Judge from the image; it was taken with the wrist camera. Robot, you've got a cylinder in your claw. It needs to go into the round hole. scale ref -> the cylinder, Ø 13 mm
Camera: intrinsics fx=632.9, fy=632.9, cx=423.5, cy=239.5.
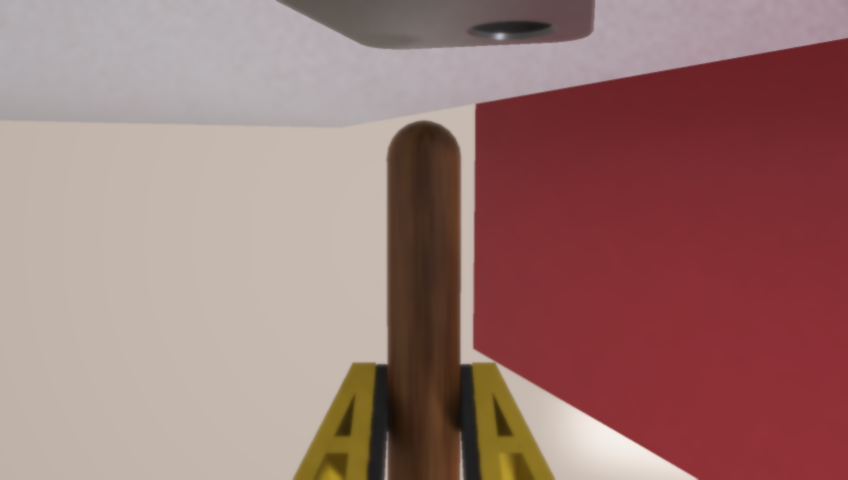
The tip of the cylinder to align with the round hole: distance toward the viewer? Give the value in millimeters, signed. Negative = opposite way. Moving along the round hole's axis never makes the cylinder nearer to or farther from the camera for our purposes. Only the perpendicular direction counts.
2
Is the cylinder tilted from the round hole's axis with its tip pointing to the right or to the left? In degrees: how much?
0°
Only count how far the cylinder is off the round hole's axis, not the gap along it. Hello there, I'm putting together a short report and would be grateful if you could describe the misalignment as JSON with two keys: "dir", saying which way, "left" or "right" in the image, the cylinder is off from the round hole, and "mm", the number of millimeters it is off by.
{"dir": "left", "mm": 15}
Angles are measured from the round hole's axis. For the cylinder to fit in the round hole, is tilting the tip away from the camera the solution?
No
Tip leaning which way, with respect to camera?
Away from the camera.
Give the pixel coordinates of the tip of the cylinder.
[424, 121]
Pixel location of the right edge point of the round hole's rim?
[551, 30]
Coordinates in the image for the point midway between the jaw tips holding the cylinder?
[424, 378]
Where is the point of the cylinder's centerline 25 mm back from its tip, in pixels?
[424, 264]
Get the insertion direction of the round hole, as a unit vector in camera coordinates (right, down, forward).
[0.00, -0.99, -0.12]
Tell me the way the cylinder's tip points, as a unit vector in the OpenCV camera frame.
[0.00, -1.00, -0.05]
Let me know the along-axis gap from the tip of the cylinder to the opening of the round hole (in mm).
15
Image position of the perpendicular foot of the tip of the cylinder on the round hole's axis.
[510, 120]
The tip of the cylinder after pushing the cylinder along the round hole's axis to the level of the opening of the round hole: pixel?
[424, 34]
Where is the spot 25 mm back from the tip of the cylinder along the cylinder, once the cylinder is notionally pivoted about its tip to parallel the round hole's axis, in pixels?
[424, 263]
